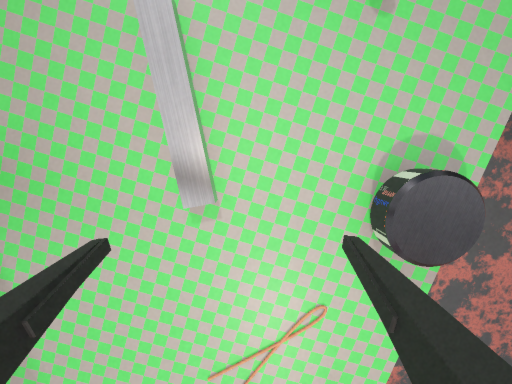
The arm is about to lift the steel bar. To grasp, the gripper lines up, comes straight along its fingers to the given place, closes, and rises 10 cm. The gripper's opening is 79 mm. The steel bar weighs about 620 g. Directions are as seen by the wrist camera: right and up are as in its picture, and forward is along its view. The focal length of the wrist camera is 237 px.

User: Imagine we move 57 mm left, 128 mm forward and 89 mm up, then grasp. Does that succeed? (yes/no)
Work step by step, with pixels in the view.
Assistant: Open fingertips: [134, 110] and [224, 109]
Their height above the table: 8 mm
Way in: clear.
The fingers overlap it by 8 mm from their tips.
Width at the pads: 30 mm
Once gripped, the pads press on it about 10° from head-on.
Weight: about 620 g
Center of mass: [179, 109]
The pads can hold that.
Answer: yes

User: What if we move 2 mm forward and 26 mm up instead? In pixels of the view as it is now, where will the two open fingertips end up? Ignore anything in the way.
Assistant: [113, 169] and [340, 166]

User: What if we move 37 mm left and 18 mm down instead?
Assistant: [1, 295] and [233, 292]
